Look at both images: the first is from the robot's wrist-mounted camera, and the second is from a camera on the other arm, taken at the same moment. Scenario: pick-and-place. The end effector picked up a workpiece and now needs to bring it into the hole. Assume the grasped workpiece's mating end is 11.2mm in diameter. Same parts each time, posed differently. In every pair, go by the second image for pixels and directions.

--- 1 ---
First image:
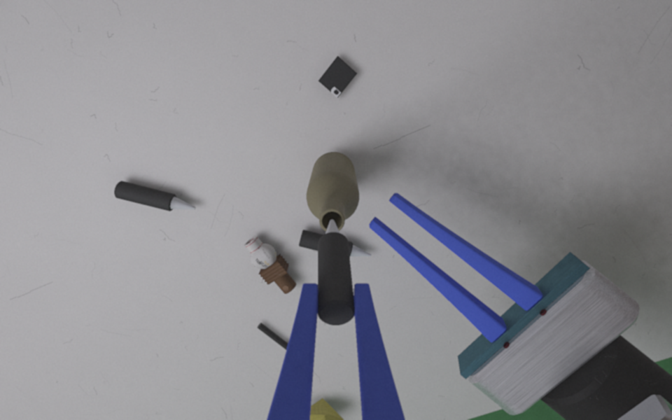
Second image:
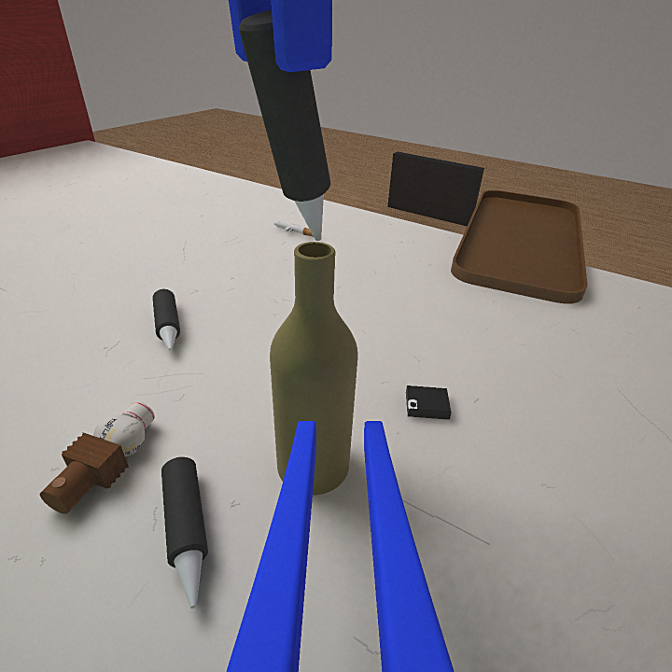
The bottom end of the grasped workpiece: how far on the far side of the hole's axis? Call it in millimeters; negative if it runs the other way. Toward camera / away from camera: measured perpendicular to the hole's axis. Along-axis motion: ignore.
0.7
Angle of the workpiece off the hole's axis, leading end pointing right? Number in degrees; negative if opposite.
11.3
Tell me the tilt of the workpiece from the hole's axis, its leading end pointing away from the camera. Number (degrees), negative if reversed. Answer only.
10.5
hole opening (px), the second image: (314, 249)
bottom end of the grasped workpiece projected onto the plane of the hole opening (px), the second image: (318, 249)
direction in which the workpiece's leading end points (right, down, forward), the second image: [0.15, 0.68, 0.72]

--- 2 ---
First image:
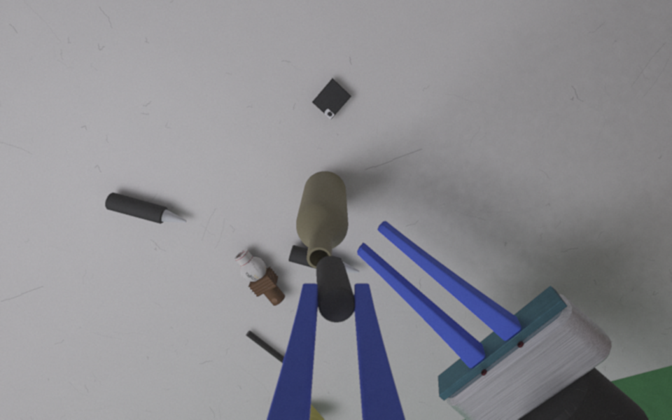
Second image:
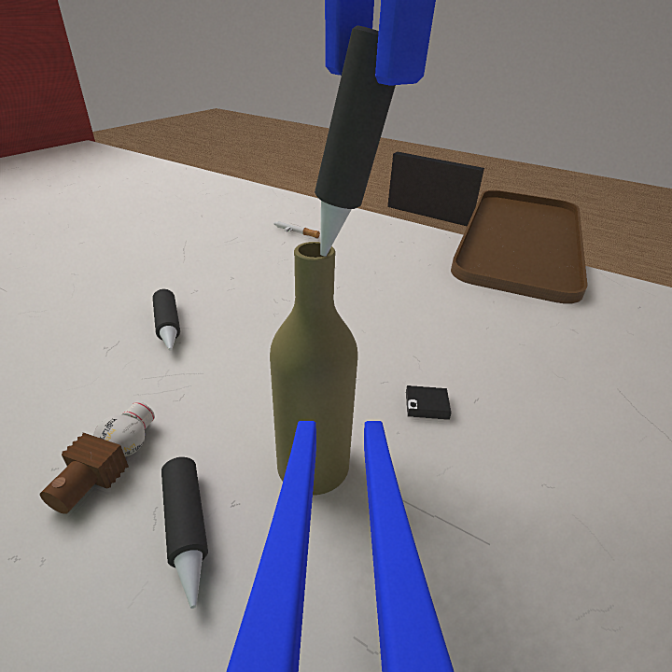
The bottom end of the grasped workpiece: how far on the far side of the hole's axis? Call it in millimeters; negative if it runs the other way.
-4.6
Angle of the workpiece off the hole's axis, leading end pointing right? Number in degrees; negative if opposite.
-12.7
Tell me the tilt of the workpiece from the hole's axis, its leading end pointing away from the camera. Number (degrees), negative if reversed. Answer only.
-4.4
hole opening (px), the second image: (314, 249)
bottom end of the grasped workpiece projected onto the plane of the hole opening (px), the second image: (323, 255)
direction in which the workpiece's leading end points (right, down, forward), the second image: [-0.26, 0.83, 0.50]

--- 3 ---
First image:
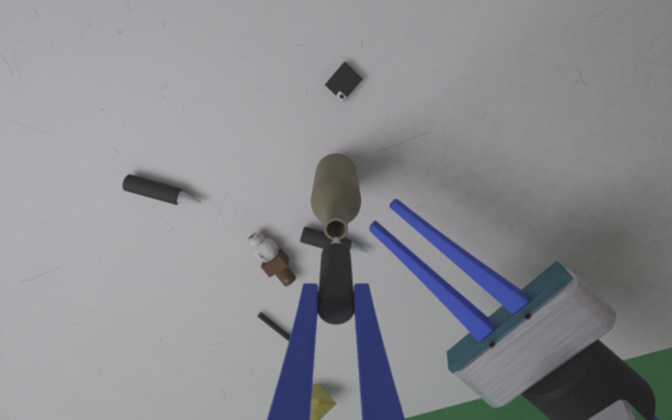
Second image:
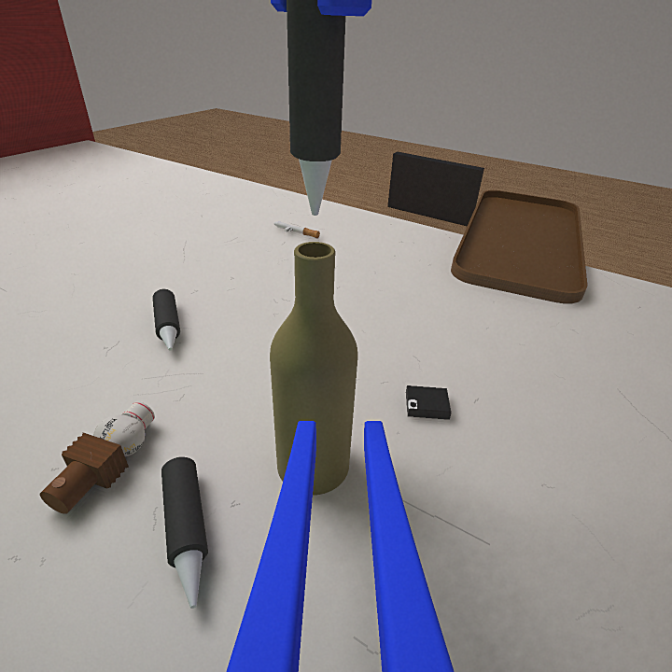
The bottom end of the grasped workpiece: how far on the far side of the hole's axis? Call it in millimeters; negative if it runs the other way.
0.0
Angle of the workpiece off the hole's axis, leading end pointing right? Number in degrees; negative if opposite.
0.0
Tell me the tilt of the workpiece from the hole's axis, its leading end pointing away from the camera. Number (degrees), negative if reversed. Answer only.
0.0
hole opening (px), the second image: (314, 249)
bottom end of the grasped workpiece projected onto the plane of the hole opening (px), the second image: (314, 249)
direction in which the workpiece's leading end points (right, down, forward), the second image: [-0.04, 0.81, 0.59]

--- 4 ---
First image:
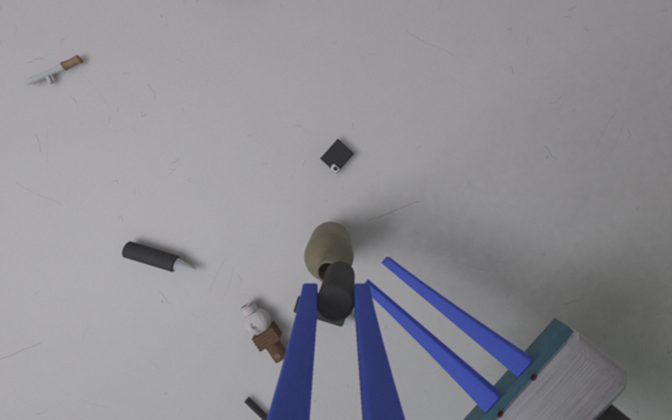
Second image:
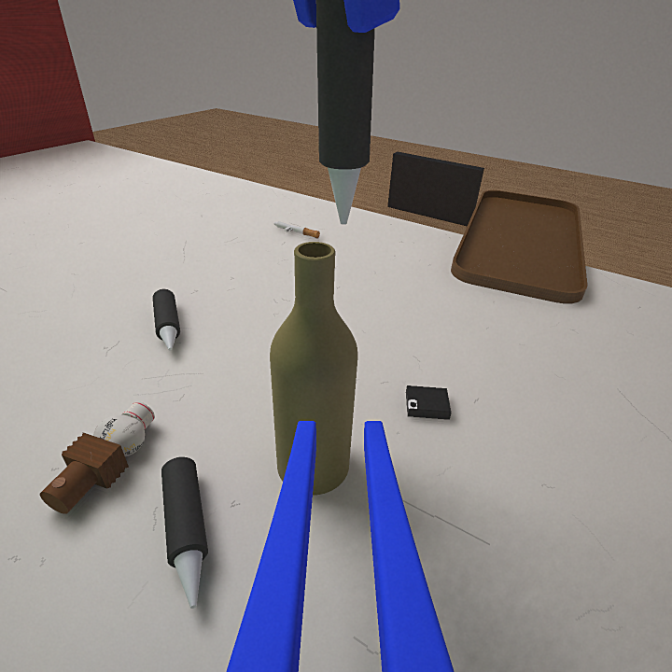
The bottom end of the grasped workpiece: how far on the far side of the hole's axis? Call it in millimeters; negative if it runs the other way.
-3.4
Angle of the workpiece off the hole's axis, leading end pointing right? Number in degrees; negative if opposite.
1.9
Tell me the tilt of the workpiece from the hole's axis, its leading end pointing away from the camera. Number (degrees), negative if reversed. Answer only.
-2.7
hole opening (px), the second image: (314, 249)
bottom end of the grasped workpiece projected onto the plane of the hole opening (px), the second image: (342, 254)
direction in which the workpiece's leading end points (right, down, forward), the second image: [-0.01, 0.83, 0.55]

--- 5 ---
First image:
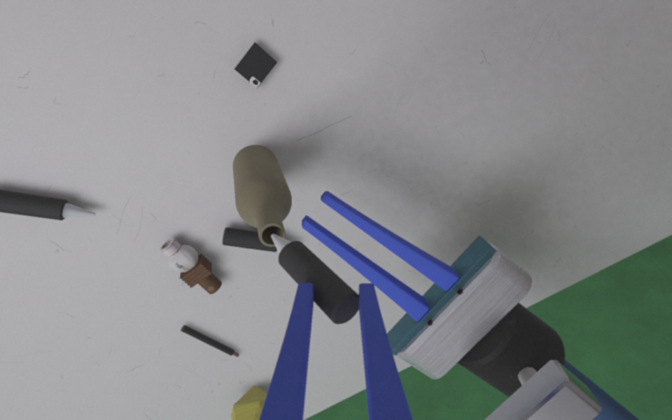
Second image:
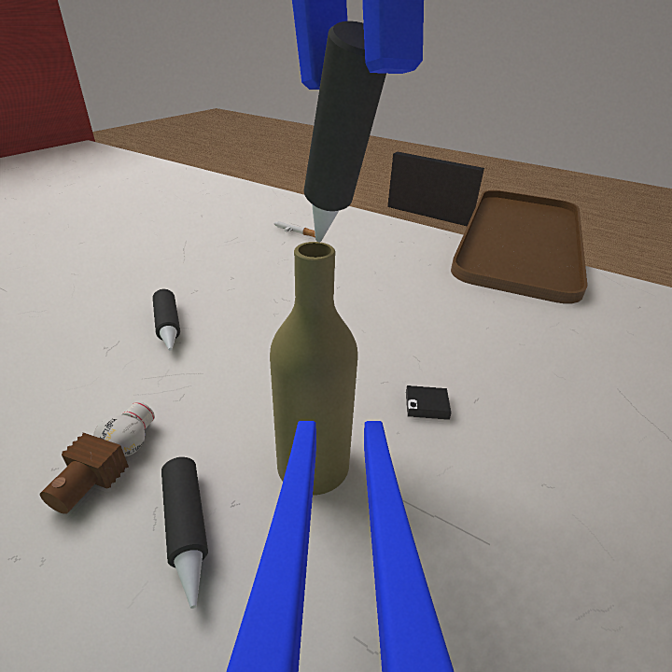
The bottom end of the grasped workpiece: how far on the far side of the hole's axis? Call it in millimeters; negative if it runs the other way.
1.0
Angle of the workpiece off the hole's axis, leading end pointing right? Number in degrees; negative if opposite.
-8.2
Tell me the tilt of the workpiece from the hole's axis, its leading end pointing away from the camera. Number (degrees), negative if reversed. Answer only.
19.8
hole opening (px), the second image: (314, 249)
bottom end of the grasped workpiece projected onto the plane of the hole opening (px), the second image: (318, 248)
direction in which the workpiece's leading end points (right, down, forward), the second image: [-0.19, 0.55, 0.81]

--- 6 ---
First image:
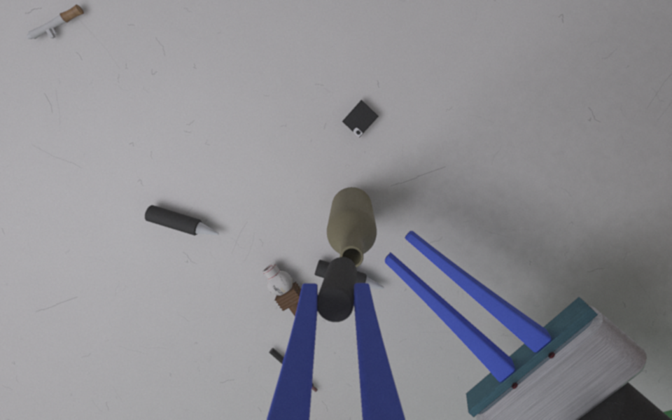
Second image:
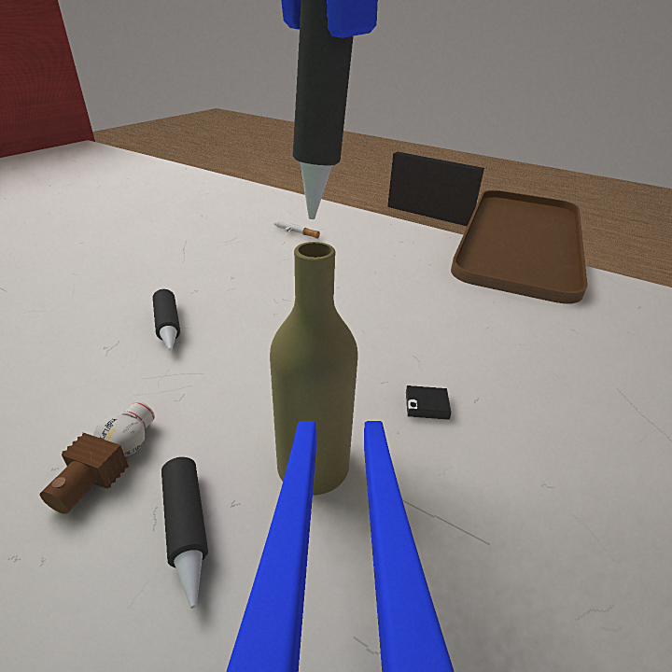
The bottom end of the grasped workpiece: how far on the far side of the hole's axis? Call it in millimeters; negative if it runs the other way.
4.5
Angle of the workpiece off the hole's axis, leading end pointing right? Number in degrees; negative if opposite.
-4.4
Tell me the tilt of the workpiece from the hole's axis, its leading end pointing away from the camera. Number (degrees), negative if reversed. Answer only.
-6.2
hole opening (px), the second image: (314, 249)
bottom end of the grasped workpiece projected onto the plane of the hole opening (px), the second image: (311, 244)
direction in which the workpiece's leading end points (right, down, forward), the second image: [-0.11, 0.86, 0.49]
